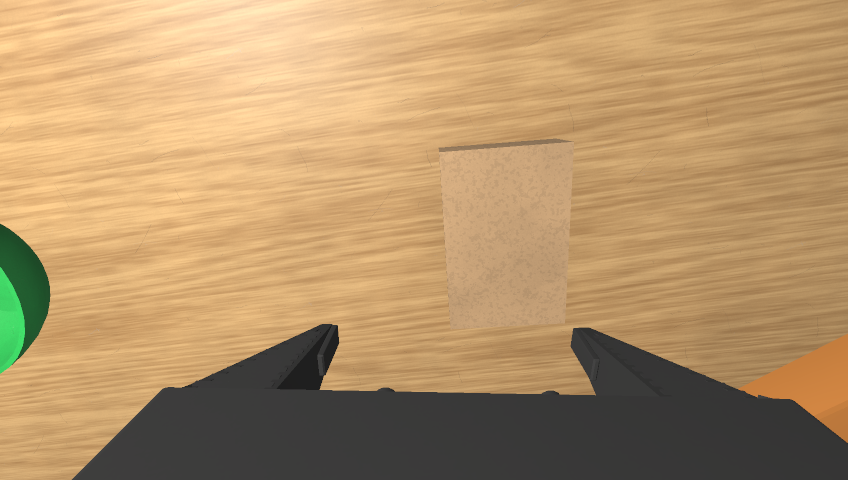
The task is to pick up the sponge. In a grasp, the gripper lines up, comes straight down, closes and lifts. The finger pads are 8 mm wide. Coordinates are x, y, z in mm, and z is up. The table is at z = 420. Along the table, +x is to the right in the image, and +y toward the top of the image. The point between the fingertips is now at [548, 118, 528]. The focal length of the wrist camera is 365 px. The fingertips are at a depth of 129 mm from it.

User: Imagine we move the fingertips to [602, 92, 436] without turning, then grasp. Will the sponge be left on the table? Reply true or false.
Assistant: true
